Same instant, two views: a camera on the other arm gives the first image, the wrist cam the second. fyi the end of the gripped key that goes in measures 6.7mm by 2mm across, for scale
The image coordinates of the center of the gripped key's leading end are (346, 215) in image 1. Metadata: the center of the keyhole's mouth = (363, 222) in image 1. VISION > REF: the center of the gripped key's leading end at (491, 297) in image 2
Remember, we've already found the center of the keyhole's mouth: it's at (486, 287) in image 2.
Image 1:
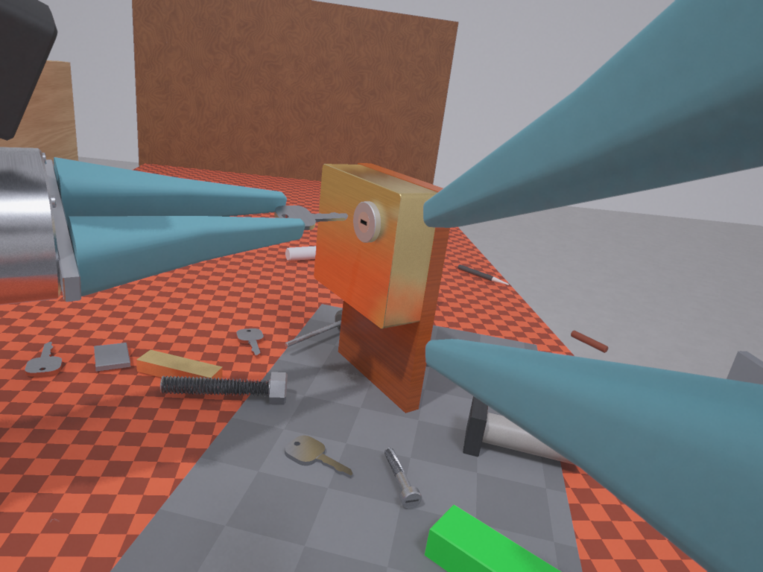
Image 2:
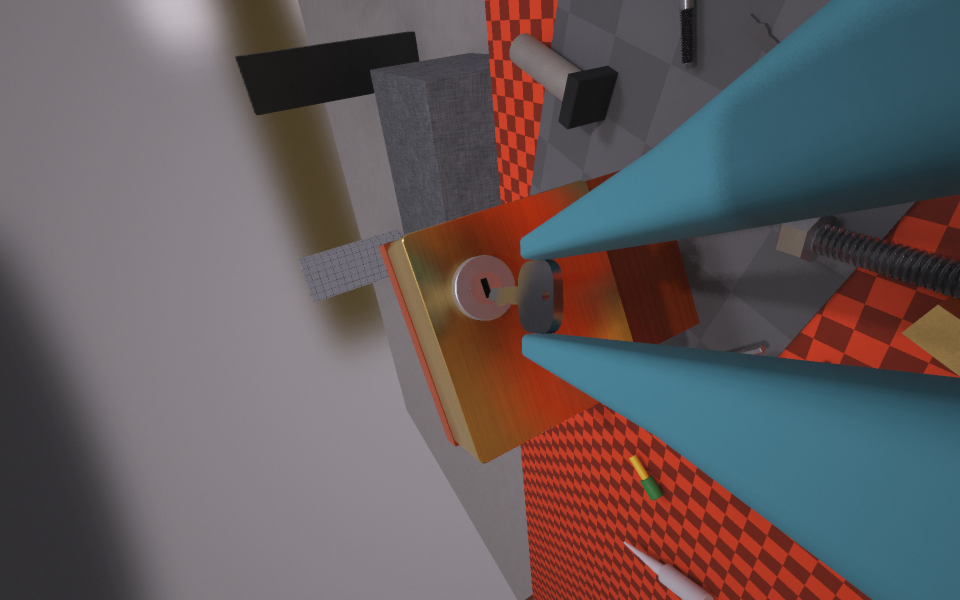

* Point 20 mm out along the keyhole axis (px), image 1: (335, 223)
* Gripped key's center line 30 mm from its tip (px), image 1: (301, 217)
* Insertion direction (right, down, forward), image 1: [0.82, -0.11, 0.55]
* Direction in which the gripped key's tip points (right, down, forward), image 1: [0.82, -0.11, 0.55]
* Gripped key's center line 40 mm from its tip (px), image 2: (549, 296)
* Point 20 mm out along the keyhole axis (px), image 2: (509, 286)
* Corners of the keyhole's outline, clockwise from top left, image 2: (480, 279), (486, 277), (492, 295), (486, 298)
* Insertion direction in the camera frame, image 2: [-0.38, 0.01, 0.93]
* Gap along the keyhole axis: 10.7 mm
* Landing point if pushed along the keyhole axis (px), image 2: (480, 298)
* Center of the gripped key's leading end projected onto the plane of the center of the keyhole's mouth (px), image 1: (361, 215)
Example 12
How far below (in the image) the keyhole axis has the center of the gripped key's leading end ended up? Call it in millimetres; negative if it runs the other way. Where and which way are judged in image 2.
+3.8
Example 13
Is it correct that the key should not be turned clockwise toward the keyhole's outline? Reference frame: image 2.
Yes
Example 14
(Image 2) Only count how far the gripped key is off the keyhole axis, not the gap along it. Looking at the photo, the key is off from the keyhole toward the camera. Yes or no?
Yes
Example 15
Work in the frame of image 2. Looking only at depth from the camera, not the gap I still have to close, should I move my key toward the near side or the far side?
Toward the far side.
